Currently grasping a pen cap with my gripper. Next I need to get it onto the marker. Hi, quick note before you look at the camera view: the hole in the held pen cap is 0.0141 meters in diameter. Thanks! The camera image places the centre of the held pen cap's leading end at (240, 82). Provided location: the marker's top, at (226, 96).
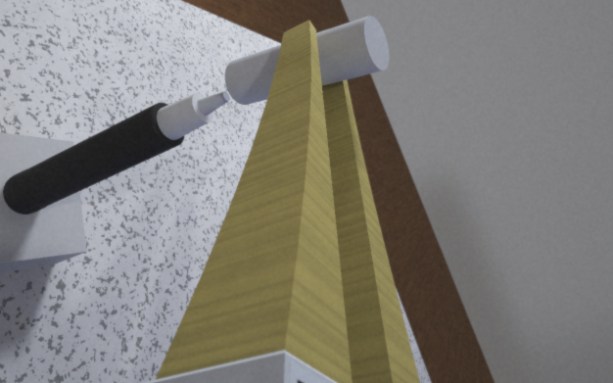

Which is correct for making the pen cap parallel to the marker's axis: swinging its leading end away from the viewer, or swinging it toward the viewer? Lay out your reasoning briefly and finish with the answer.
If it were straight, the pen cap would be seen about 64° from end-on
It's seen about 50° from end-on
Its rear end leans 64 - 50 = 14° toward the viewer, so its leading end points away from the viewer
Answer: Toward
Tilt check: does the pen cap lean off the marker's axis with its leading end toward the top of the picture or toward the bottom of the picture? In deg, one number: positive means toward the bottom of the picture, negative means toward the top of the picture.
-8
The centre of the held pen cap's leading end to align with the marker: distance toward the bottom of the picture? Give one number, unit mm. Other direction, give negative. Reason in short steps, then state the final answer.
Leading end at (240, 82), marker at (226, 96)
Gap along the axis ≈ 6.8 mm
Pushed straight on, it lands at (225, 89)
Its miss has a component of 6.1 px toward the top of the picture
Scale that way ≈ 2.81 px/mm
Offset = 6.1 / 2.81 = 2.2 mm
Answer: 2.2
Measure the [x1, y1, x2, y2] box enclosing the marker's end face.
[223, 91, 229, 101]
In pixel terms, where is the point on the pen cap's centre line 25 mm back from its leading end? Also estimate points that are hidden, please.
(298, 65)
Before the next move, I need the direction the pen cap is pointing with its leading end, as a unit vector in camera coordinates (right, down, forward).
[-0.84, 0.20, 0.51]
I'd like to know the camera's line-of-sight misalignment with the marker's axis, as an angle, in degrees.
62
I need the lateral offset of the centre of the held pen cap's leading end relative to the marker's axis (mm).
2.4
